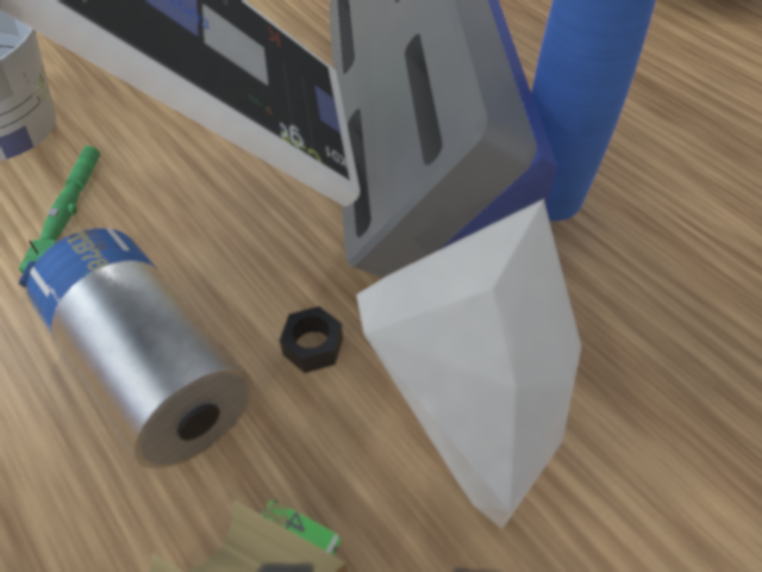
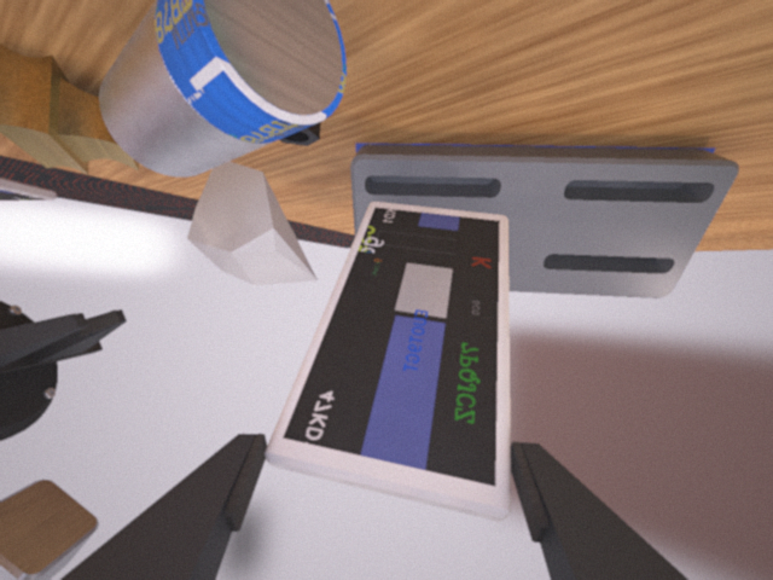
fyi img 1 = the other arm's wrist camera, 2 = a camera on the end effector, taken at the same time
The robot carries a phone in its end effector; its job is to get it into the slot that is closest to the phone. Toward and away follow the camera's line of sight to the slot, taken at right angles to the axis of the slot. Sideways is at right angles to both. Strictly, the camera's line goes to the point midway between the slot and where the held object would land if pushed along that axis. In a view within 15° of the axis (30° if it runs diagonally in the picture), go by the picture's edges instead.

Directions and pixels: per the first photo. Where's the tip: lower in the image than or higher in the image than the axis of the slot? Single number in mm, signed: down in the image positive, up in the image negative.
-7.1

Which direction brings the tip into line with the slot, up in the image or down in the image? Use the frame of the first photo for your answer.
down

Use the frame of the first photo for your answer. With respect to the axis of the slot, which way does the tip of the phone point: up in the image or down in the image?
down

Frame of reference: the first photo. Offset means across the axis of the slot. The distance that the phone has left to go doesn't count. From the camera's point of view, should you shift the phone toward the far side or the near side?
The far side

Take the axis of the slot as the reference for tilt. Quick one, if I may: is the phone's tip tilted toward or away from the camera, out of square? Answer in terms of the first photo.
Away

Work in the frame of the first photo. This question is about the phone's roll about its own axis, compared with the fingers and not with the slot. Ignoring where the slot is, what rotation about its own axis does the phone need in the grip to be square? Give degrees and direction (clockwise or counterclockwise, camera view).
2° clockwise
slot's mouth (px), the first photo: (358, 168)
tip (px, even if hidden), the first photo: (341, 135)
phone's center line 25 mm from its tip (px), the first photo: (280, 94)
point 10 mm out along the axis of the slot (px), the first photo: (331, 156)
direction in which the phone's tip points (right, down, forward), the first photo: [0.64, 0.30, 0.71]
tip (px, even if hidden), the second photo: (436, 213)
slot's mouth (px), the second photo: (431, 186)
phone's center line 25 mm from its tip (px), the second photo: (427, 256)
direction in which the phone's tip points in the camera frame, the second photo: [0.21, -0.74, 0.64]
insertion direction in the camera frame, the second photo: [0.09, -0.57, 0.81]
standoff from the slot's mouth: 10.8 mm
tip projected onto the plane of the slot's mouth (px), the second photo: (435, 203)
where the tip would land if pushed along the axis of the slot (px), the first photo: (370, 149)

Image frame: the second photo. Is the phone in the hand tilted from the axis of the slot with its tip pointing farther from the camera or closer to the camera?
closer
